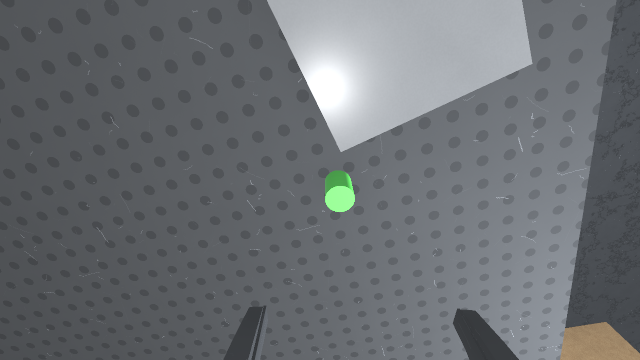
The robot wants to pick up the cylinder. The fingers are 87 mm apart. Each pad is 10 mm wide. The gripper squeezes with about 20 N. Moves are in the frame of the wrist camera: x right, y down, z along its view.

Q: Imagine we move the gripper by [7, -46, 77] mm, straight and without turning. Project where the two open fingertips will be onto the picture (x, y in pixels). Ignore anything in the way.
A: [296, 201] and [413, 203]

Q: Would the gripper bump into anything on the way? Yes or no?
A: No
